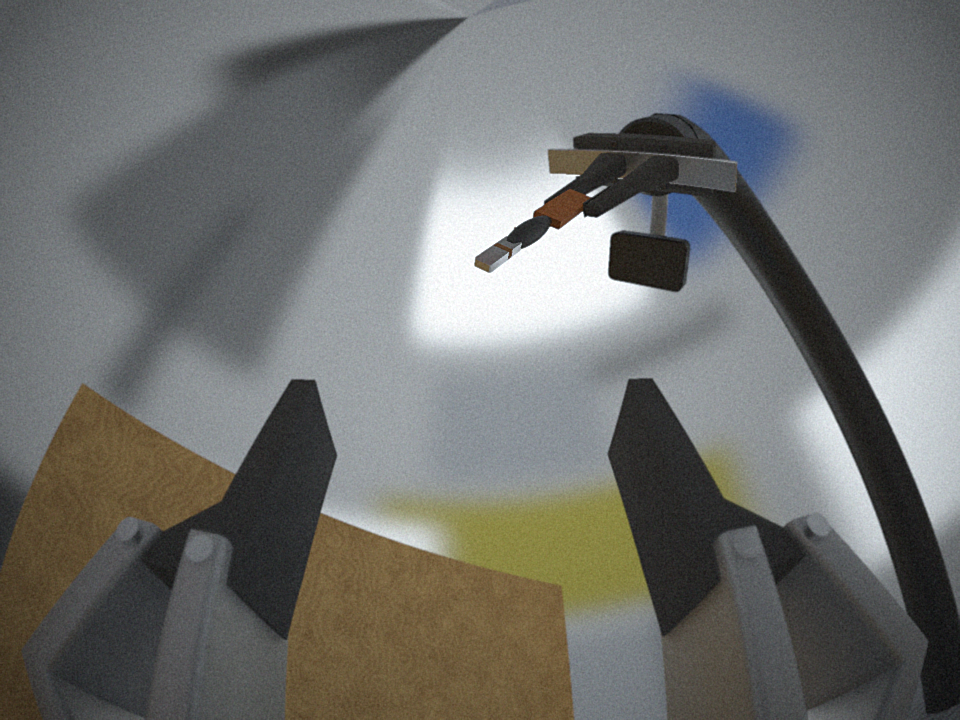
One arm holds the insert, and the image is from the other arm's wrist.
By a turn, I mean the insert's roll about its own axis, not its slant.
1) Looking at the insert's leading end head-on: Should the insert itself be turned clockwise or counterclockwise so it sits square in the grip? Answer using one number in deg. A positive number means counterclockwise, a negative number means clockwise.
17
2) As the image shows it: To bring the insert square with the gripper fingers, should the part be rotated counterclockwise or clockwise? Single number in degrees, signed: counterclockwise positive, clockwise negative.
17
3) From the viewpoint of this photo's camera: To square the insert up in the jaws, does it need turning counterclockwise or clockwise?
counterclockwise
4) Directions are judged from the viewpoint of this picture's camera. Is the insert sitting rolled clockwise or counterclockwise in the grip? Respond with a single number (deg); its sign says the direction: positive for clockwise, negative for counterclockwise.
17
